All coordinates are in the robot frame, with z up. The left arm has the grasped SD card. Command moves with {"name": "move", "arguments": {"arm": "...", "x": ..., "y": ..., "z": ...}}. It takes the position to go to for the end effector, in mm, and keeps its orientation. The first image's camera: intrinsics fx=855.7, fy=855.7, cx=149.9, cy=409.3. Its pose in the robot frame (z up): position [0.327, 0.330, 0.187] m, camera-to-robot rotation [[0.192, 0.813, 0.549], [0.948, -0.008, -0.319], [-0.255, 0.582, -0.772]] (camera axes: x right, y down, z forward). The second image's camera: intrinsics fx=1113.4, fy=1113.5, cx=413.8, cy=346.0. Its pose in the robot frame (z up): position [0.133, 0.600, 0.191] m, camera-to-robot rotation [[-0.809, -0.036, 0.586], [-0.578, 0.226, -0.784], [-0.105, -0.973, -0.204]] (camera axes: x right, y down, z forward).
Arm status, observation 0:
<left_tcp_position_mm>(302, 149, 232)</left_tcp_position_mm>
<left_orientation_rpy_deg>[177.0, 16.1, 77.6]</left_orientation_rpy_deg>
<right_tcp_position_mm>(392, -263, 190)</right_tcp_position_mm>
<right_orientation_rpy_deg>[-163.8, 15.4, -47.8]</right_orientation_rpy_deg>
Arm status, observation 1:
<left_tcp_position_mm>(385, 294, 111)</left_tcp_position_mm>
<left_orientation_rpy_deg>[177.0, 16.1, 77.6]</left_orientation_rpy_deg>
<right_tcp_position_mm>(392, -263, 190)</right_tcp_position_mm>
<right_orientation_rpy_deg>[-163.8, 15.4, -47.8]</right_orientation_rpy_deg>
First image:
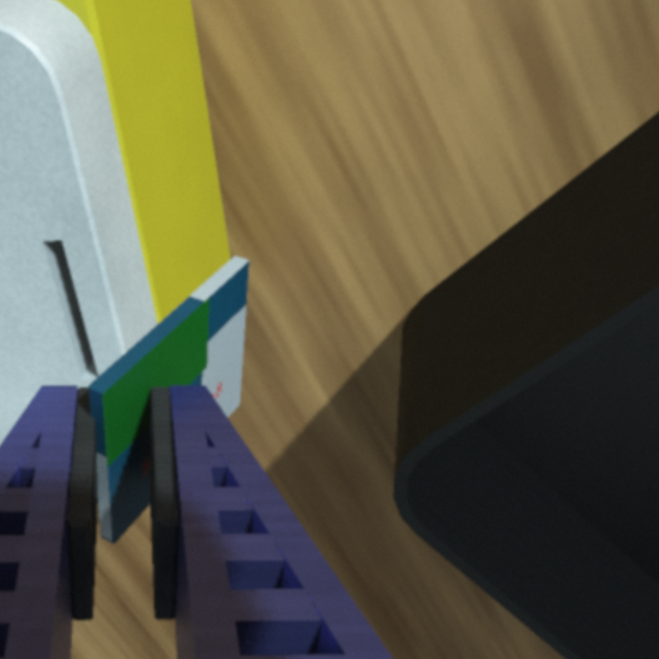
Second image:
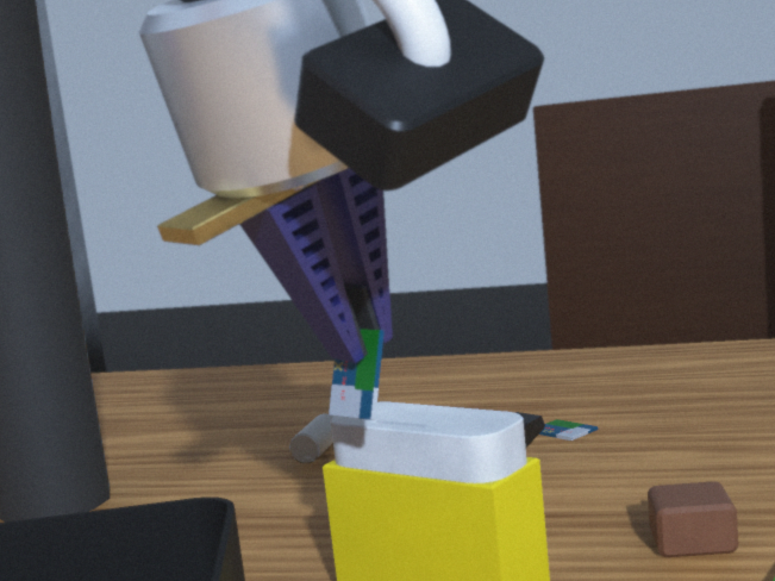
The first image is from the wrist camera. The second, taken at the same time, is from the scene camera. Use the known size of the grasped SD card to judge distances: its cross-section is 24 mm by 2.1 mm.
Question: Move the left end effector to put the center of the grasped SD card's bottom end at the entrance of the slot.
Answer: {"name": "move", "arguments": {"arm": "left", "x": 386, "y": 265, "z": 100}}
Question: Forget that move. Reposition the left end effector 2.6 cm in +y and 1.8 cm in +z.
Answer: {"name": "move", "arguments": {"arm": "left", "x": 385, "y": 320, "z": 129}}
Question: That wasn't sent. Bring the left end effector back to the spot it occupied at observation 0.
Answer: {"name": "move", "arguments": {"arm": "left", "x": 302, "y": 149, "z": 232}}
